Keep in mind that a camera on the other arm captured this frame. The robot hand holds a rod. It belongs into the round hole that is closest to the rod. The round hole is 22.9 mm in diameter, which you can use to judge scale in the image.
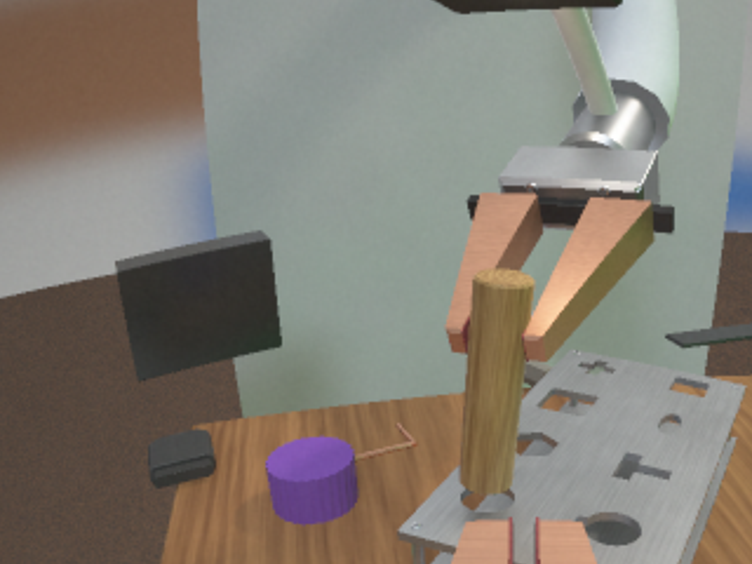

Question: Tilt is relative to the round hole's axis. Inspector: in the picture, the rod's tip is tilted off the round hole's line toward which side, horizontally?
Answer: Left

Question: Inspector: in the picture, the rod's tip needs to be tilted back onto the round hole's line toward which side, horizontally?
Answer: Right

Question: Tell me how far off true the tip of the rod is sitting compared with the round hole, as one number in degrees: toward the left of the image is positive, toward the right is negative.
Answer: 4°
